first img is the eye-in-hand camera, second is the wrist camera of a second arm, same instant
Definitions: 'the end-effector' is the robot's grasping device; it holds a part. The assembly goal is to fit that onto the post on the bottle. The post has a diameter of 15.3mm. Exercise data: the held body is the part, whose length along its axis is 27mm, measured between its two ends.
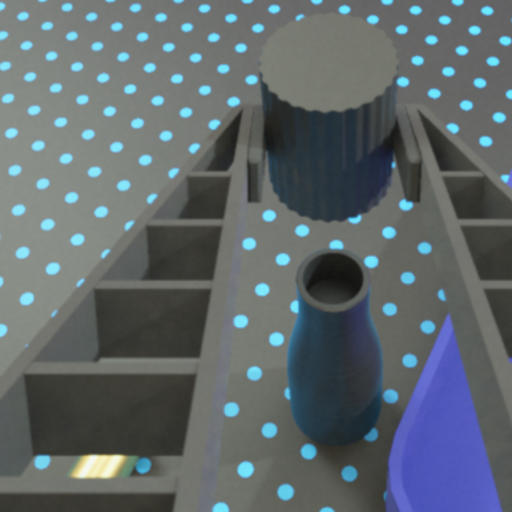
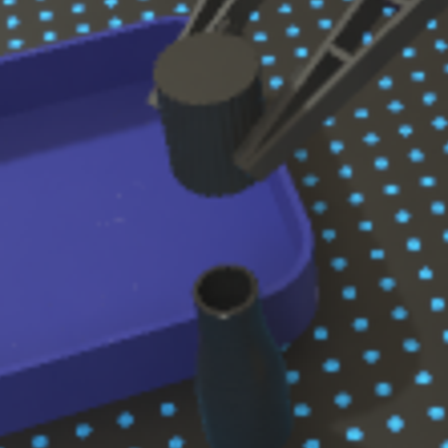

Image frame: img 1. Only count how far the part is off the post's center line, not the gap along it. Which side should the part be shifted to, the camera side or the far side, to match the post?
The far side, 4 mm.
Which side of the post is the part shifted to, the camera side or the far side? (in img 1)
The camera side, 4 mm.
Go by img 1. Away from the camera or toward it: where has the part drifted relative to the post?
Toward it
